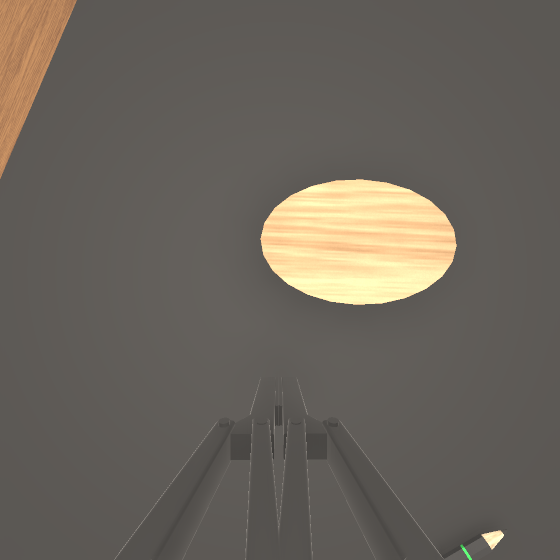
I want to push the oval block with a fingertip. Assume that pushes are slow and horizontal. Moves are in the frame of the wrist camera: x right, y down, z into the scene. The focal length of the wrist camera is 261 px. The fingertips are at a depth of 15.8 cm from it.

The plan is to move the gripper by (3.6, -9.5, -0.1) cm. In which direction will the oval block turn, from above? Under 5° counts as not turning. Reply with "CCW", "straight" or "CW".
CW

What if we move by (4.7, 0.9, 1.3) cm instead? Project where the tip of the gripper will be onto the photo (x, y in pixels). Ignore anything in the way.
(349, 391)

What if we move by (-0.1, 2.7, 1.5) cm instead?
(276, 416)

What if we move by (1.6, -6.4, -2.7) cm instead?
(309, 279)

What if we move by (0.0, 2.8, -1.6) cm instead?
(278, 449)
